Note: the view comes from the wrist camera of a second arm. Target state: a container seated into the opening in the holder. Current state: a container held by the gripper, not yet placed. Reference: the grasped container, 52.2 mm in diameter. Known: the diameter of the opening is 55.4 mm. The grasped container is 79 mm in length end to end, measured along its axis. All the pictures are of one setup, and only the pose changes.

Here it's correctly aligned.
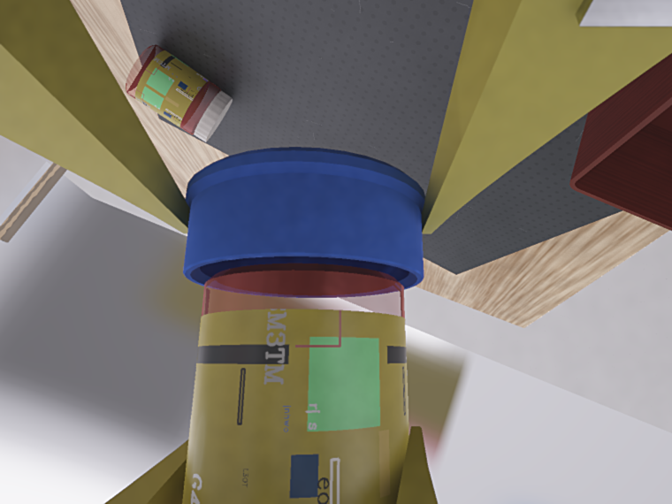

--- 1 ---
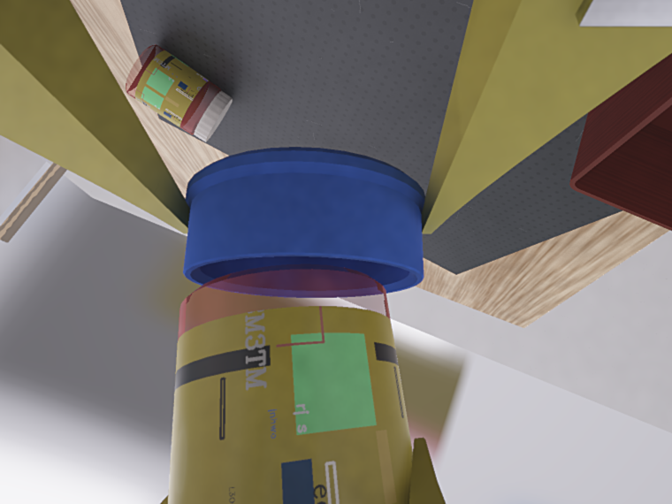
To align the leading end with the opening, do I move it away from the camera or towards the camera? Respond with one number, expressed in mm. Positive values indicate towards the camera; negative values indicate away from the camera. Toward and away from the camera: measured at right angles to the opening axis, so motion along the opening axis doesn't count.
-1.1
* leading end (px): (287, 300)
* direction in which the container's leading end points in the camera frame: [-0.12, -0.89, 0.43]

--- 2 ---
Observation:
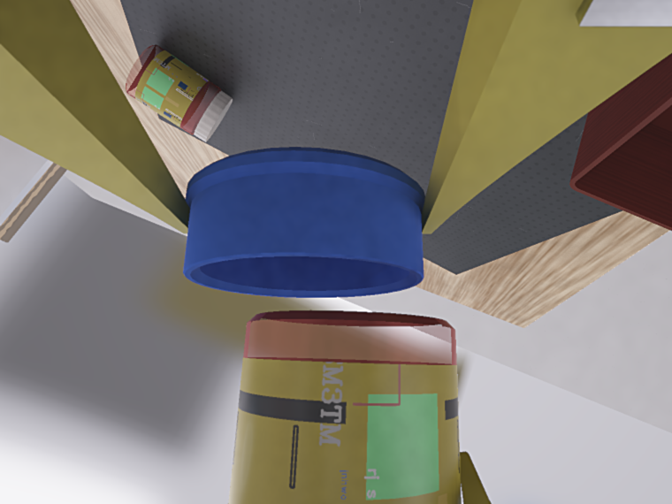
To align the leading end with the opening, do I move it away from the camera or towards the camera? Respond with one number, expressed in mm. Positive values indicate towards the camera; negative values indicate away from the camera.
-3.7
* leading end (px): (351, 320)
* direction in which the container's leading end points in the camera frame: [0.03, -0.96, 0.27]

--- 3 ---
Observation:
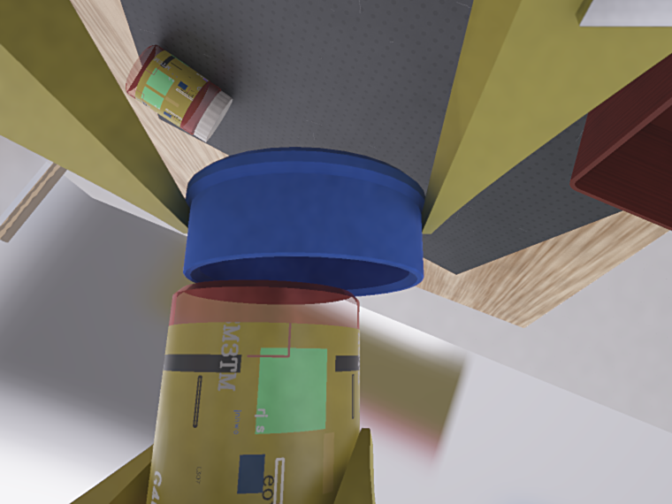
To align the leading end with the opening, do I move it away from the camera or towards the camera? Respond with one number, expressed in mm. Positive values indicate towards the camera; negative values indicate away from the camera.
11.1
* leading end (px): (270, 294)
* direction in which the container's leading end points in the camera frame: [0.01, -0.96, 0.28]

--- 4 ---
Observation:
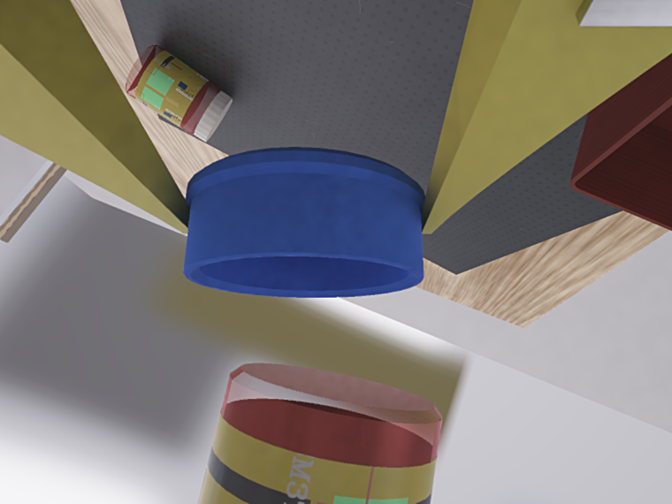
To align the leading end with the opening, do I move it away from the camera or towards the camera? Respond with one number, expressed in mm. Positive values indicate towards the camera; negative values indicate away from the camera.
-2.9
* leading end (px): (337, 383)
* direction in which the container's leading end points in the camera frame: [0.19, -0.96, 0.21]

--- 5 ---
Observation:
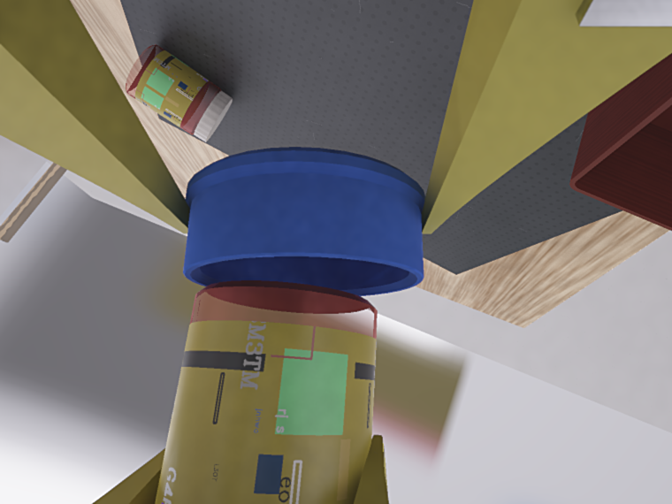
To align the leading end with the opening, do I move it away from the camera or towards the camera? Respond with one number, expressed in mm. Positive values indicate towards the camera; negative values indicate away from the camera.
12.1
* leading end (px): (289, 300)
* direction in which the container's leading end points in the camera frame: [0.07, -0.94, 0.33]
